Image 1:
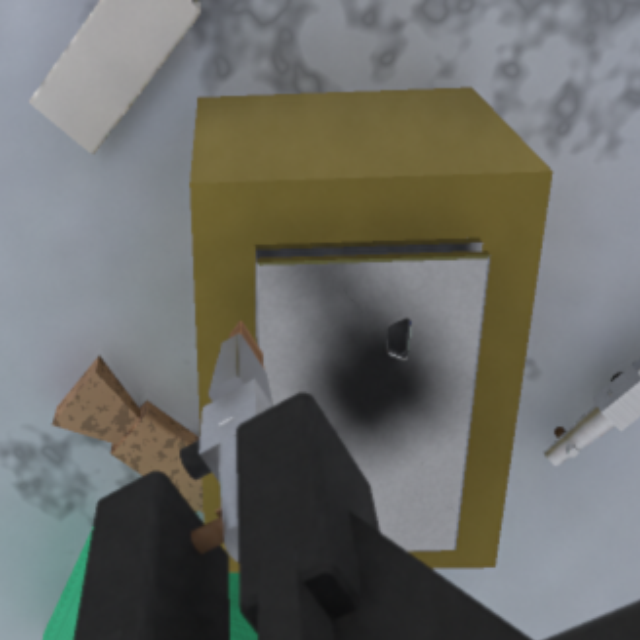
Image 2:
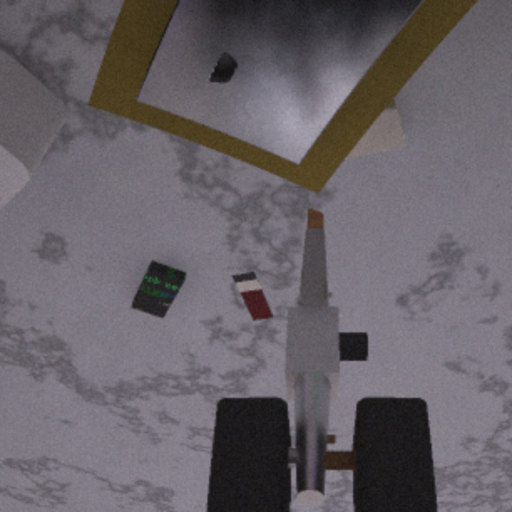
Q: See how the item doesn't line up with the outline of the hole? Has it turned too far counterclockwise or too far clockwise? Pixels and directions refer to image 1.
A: counterclockwise
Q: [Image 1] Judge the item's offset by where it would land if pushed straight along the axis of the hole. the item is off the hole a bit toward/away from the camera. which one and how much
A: toward, 14 mm
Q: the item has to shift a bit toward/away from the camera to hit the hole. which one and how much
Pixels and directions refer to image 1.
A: away, 14 mm
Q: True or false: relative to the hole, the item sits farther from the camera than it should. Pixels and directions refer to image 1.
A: False
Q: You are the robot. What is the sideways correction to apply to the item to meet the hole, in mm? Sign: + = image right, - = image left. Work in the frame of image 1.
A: +21 mm
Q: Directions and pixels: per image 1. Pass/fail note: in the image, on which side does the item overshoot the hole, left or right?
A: Left
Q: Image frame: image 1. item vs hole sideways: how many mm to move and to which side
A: 21 mm, right
